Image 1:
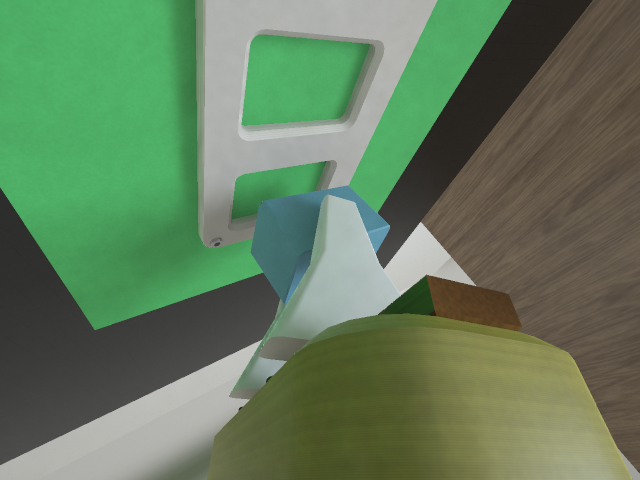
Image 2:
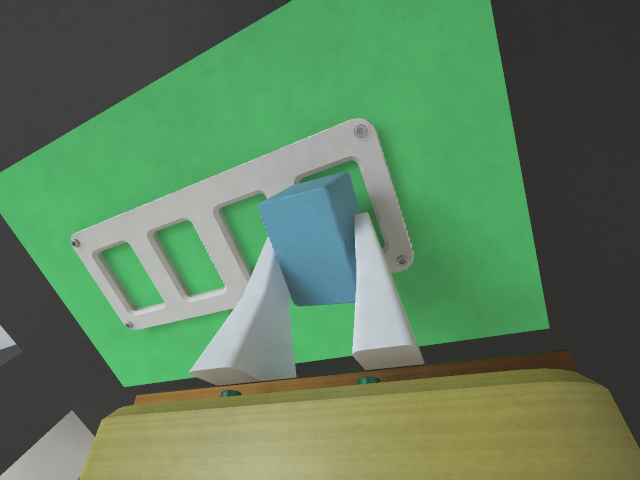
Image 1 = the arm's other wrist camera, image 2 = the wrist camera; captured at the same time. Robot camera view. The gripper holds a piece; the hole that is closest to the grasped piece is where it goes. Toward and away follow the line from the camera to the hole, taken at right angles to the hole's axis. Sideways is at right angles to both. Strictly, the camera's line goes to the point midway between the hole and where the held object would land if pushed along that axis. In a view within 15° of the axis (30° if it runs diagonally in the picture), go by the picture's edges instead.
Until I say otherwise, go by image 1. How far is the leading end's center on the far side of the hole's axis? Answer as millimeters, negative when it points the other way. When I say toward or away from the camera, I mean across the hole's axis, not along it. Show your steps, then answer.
Image 1: leading end at (301, 218), hole at (283, 196)
Image 2: leading end at (332, 227), hole at (341, 215)
Let g be the gap along the axis, d the offset away from image 1's camera, and s the offset to the right in image 1
s ≈ 0.9 mm
In image 1 it looks 10.9 mm out along the axis: 0.82 g + 0.57 d = 10.9
In image 2 it looks 6.0 mm out along the axis: 0.35 g - 0.92 d - 0.15 s = 6.0
Solving: g = 14.2 mm, d = -1.3 mm
Answer: -1.3
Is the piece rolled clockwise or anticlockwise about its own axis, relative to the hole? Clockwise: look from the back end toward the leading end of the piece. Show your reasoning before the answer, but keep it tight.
Across its leading end, its midline runs from (255, 229) to (339, 209)
Matched to the hole, that would run from (254, 231) to (339, 207)
So it's rolled about 4° clockwise
Answer: Clockwise
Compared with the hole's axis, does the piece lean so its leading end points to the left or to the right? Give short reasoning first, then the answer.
Leading end at (301, 218)
10 mm back along its center line: (315, 235)
If it were straight, that would be at (313, 237)
The difference has a component of 2.4 px to the right
At about 2.64 px/mm, that's 2.4 / 2.64 = 0.9 mm
Its back end leans asin(0.9 / 10) = 5° that way, so its leading end points to the left
Answer: Left
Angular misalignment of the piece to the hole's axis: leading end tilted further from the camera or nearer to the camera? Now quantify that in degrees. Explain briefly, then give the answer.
If it were straight, the piece would be seen about 60° from end-on
It's seen about 55° from end-on
Its back end leans 60 - 55 = 5° nearer to the camera, so its leading end points further from the camera
Answer: Further, 5°
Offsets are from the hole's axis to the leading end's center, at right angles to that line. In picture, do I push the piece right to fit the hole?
No
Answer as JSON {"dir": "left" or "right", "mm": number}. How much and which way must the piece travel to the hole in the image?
{"dir": "left", "mm": 0.9}
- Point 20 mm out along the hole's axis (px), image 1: (307, 231)
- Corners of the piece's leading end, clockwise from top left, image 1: (260, 201), (348, 185), (330, 230), (250, 253)
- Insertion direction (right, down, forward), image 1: [-0.50, -0.76, 0.41]
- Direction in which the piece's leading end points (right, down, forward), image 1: [-0.56, -0.67, 0.49]
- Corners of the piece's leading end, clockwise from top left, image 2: (290, 187), (348, 172), (374, 267), (318, 273)
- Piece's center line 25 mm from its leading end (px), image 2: (309, 252)
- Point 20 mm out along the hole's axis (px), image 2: (333, 231)
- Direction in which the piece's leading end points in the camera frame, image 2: [0.35, -0.38, 0.86]
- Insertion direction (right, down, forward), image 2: [0.23, -0.38, 0.90]
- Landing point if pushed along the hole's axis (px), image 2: (338, 216)
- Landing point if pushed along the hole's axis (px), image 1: (284, 193)
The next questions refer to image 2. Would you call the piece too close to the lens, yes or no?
No
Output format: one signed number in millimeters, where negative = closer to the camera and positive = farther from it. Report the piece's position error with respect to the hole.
1.1
